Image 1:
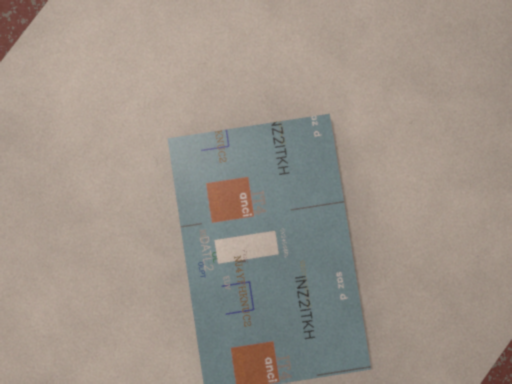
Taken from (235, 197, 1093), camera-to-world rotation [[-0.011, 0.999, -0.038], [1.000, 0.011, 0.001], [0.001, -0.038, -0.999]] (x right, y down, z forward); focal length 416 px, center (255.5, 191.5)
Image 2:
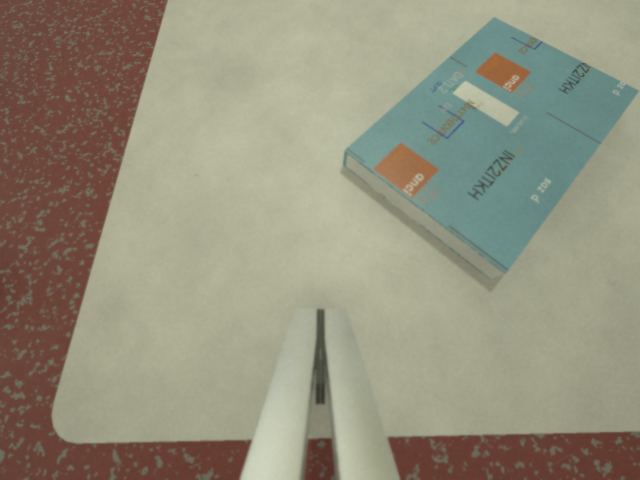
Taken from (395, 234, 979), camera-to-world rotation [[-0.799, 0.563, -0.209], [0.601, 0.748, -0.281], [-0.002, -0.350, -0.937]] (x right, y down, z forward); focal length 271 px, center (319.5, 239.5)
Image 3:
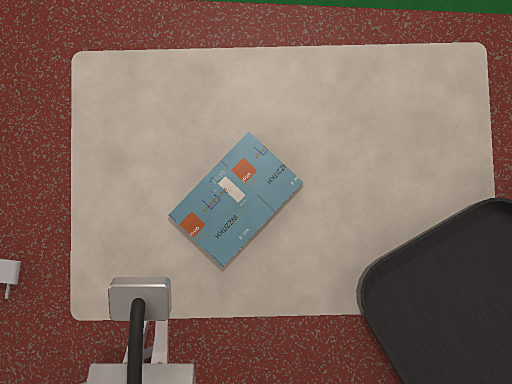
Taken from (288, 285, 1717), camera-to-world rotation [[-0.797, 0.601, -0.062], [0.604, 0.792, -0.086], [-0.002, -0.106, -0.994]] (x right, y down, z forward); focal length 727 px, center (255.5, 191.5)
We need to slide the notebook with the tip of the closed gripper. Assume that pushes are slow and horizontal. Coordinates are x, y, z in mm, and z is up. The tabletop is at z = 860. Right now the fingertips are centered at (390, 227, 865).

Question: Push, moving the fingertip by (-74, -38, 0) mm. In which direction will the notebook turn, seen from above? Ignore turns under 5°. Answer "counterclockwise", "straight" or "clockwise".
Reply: clockwise

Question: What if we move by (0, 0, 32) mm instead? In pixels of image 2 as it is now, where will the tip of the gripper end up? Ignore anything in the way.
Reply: (320, 310)
